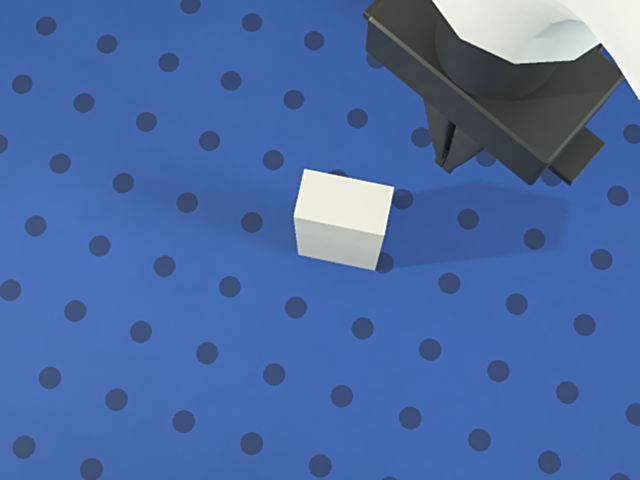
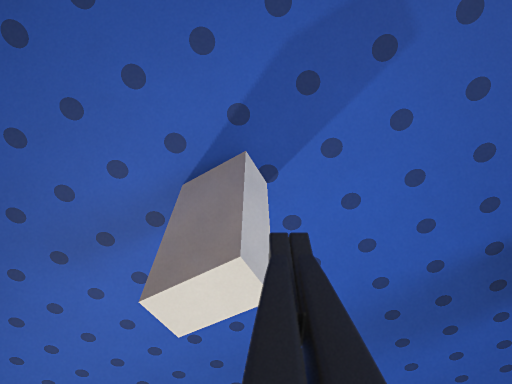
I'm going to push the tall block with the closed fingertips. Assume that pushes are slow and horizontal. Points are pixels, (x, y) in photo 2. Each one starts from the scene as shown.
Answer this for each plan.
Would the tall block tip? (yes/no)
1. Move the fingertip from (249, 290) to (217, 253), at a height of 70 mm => yes
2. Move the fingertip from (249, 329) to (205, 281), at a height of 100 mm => yes
